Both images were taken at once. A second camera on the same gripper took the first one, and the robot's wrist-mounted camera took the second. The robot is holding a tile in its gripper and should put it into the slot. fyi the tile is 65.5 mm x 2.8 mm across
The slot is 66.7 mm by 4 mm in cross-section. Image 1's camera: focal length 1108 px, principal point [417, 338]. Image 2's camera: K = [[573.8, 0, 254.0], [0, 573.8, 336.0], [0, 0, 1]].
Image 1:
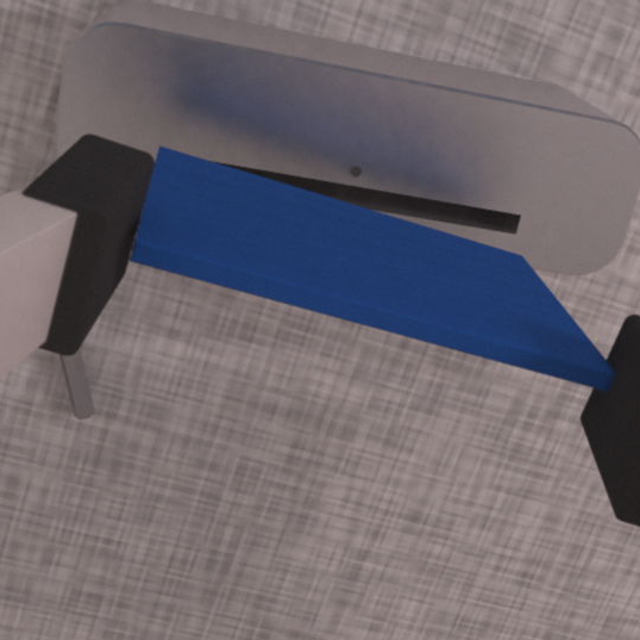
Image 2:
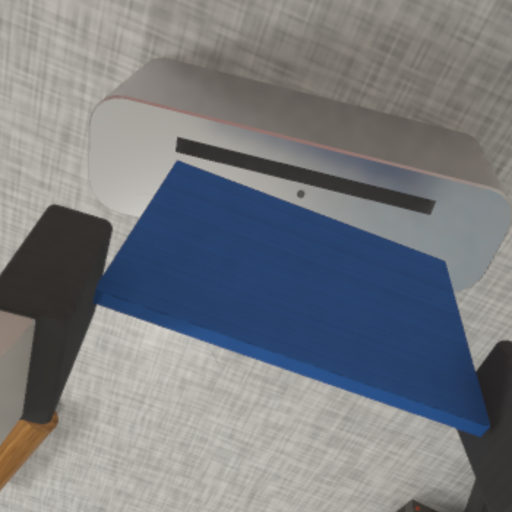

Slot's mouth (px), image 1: [351, 196]
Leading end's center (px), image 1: [346, 210]
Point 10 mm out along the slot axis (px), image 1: [356, 210]
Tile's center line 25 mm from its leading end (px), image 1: [362, 254]
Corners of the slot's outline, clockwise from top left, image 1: [172, 154], [521, 215], [516, 234], [169, 175]
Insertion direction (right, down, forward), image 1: [-0.16, -0.37, 0.91]
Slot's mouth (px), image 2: [305, 176]
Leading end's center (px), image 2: [312, 216]
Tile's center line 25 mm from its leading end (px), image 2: [306, 273]
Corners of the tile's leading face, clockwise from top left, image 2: [177, 159], [445, 260], [438, 270], [174, 170]
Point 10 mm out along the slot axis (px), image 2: [303, 192]
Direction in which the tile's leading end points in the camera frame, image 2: [0.13, -0.60, 0.79]
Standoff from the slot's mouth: 18 mm
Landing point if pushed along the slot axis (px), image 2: [315, 185]
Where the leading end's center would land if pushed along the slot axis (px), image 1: [336, 184]
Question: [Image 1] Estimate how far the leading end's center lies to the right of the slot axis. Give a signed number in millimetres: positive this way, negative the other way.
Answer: -2
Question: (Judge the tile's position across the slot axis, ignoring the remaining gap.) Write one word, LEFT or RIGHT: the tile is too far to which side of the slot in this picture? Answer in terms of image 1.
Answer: LEFT
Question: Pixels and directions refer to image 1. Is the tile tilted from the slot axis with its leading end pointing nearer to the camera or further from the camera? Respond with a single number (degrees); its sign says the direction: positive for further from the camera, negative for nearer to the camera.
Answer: 0
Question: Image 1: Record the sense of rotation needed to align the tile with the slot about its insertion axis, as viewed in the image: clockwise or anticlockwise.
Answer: anticlockwise
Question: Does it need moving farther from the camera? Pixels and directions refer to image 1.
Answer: Yes.
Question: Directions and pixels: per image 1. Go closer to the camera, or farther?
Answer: Farther.
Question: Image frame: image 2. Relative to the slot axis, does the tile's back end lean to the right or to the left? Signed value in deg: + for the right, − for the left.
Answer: 0
